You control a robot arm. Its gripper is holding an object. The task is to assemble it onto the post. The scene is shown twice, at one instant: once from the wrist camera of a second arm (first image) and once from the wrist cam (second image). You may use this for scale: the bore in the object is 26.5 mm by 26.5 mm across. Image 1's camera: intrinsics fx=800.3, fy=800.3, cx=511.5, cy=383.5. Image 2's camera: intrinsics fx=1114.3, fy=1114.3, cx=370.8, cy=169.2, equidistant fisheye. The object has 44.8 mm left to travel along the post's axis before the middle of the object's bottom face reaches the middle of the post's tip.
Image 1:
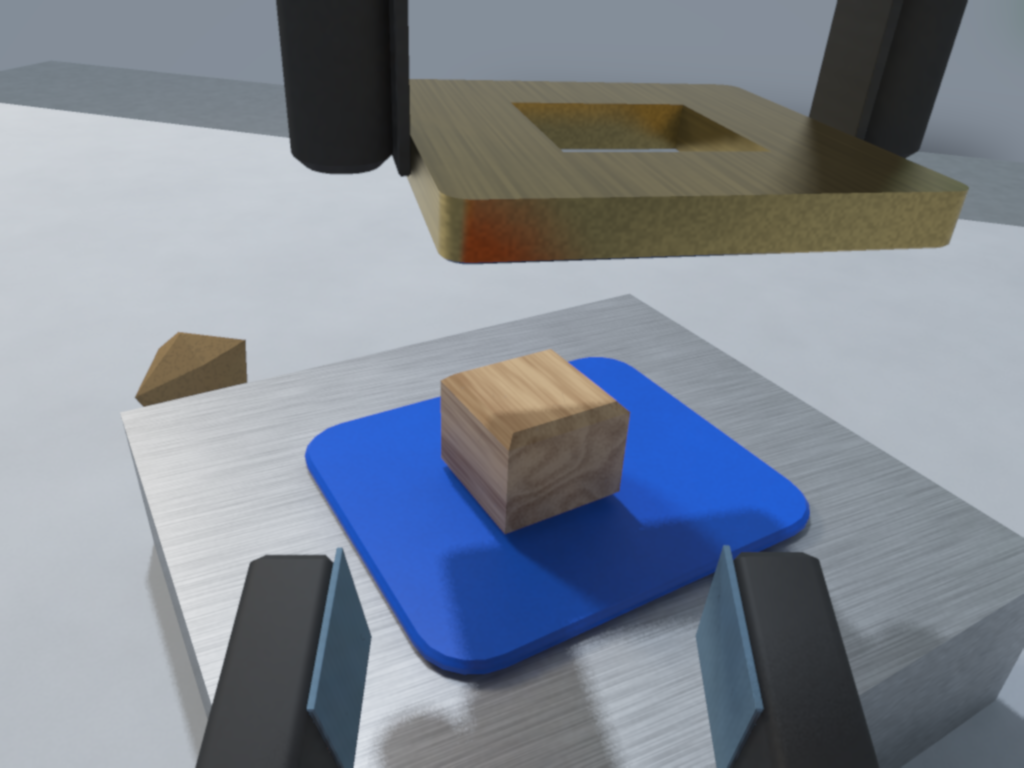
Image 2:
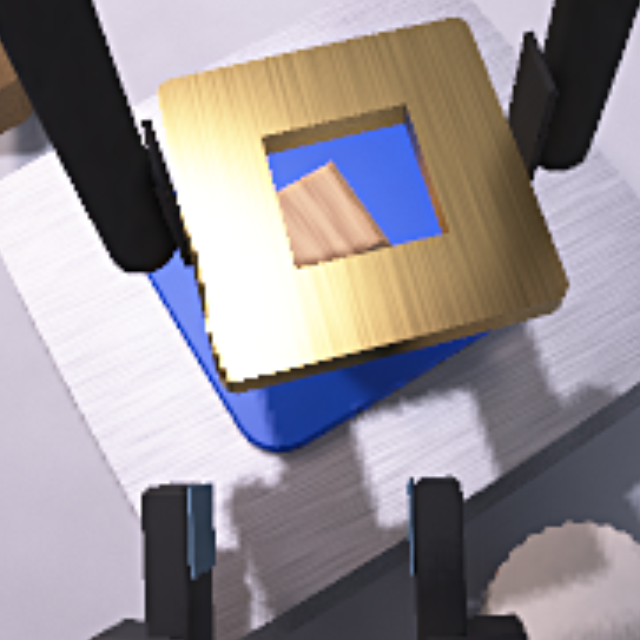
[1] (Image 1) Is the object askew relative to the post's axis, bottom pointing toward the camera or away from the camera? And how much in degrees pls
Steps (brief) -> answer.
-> Bottom at (624, 174)
10 mm back along its center line: (634, 98)
If it were straight, that would be at (633, 98)
The difference has a component of 0.2 px away from the camera
At about 1.63 px/mm, that's 0.2 / 1.63 = 0.1 mm
Its back end leans asin(0.1 / 10) = 1° that way, so its bottom points toward the camera
Final answer: toward, 1°
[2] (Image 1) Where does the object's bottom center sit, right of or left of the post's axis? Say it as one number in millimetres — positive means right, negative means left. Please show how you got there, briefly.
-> Bottom at (624, 174), post at (533, 387)
Gap along the axis ≈ 44.8 mm
Pushed straight on, it lands at (594, 443)
Its miss has a component of 65.1 px right
Scale that way ≈ 5.75 px/mm
Offset = 65.1 / 5.75 = 11.3 mm
Final answer: 11.3
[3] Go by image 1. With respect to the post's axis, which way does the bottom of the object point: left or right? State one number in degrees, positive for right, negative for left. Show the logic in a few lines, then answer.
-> Bottom at (624, 174)
10 mm back along its center line: (634, 98)
If it were straight, that would be at (633, 98)
The difference has a component of 1.5 px right
At about 7.76 px/mm, that's 1.5 / 7.76 = 0.2 mm
Its back end leans asin(0.2 / 10) = 1° that way, so its bottom points left
Final answer: -1
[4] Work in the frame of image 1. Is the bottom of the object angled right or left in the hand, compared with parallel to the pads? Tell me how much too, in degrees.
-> left, 1°
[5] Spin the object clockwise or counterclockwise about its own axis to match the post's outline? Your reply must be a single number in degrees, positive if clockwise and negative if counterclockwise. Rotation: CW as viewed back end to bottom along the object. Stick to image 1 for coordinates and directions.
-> -17
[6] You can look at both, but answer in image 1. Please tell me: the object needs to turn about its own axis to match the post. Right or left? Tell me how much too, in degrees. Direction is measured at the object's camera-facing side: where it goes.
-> right, 17°
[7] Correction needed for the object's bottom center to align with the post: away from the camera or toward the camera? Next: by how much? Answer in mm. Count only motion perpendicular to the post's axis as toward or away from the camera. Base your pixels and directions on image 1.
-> away, 16.0 mm
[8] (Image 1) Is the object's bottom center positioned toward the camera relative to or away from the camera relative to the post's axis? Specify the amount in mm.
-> toward, 16.0 mm
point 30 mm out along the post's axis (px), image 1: (543, 231)
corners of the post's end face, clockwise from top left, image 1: (453, 374), (551, 348), (616, 400), (513, 432)
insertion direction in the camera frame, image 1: [-0.04, 0.85, 0.52]
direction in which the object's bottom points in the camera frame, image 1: [-0.06, 0.86, 0.51]
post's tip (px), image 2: (312, 227)
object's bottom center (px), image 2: (353, 201)
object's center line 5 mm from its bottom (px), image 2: (353, 187)
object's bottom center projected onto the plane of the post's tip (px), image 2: (359, 297)
